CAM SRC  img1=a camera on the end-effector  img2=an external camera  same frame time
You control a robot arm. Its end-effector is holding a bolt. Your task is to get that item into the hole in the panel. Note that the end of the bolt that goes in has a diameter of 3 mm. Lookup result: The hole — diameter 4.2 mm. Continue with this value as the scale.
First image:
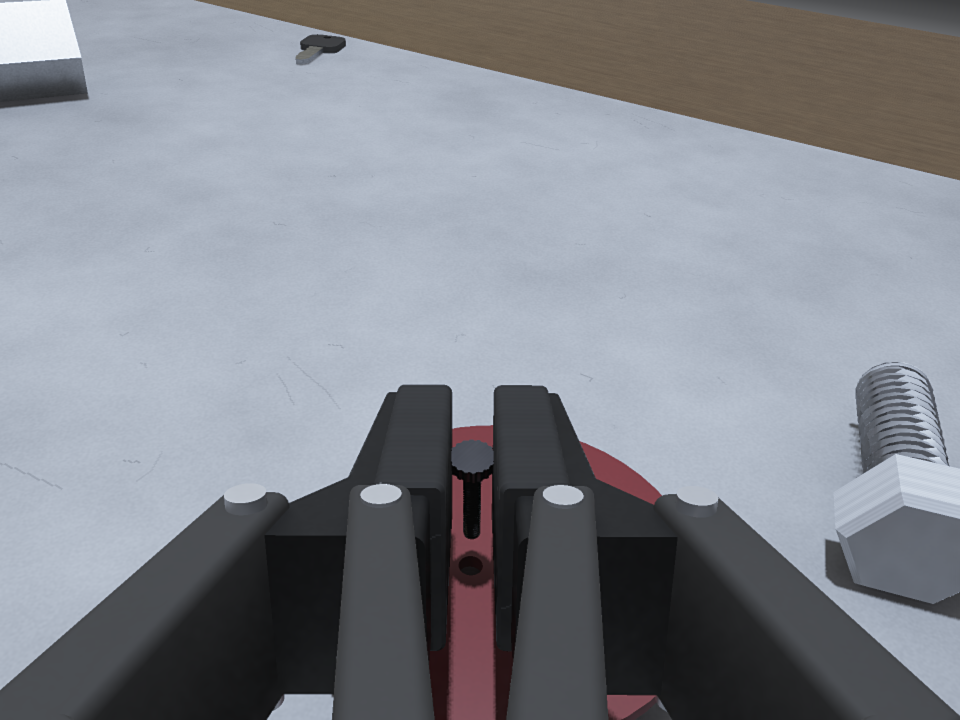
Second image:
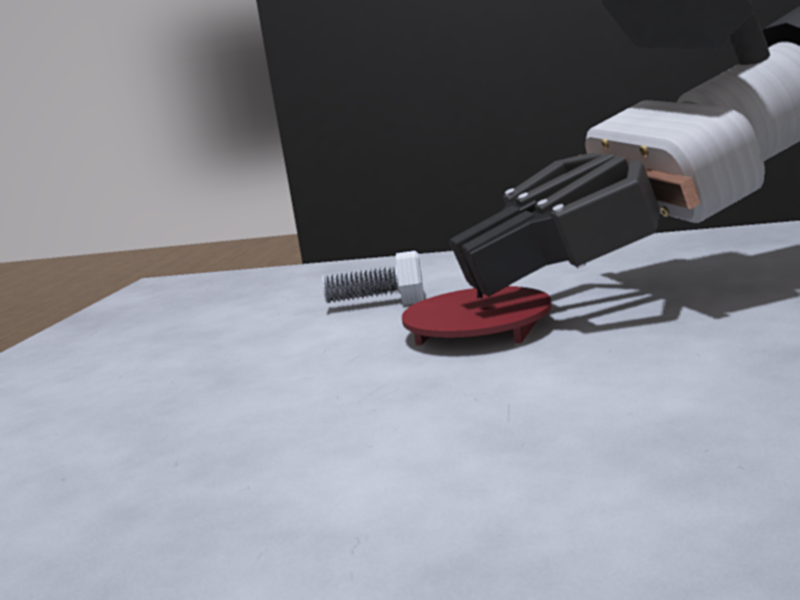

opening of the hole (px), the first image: x=470, y=565
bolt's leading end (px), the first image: x=471, y=532
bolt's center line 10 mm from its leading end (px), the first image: x=472, y=494
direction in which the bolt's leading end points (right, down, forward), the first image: [-0.02, 0.76, 0.65]
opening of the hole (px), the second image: x=486, y=308
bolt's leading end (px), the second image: x=479, y=297
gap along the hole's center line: 6 mm
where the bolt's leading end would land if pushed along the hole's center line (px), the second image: x=481, y=309
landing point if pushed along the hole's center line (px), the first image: x=470, y=554
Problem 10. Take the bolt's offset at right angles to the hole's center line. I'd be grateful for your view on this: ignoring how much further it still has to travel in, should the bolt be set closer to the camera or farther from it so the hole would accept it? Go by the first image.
closer
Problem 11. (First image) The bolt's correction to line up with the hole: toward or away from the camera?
Toward
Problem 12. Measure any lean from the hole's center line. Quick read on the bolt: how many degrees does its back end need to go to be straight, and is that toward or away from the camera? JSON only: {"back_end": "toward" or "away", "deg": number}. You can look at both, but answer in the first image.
{"back_end": "away", "deg": 3.8}
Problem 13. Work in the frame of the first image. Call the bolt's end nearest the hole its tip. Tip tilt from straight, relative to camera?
3.8° away from the camera.
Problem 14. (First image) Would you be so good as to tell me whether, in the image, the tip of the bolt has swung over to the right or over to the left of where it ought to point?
It has swung 2.1° over to the right.
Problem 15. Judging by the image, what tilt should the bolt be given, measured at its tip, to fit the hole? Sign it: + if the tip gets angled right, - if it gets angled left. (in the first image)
-2.1°
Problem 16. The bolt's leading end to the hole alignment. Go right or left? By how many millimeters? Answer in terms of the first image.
0 mm
